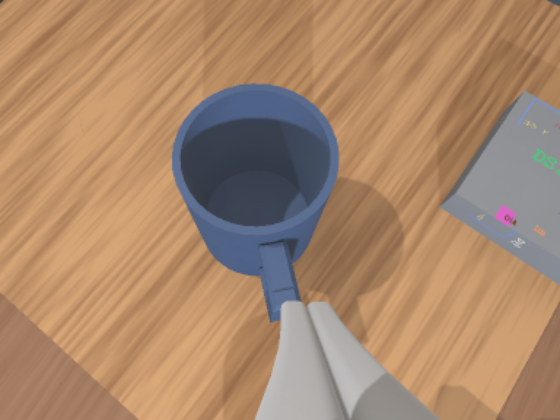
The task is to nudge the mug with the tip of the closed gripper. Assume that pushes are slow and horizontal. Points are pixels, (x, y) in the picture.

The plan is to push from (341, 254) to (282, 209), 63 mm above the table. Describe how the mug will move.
It slides along with almost no turn.
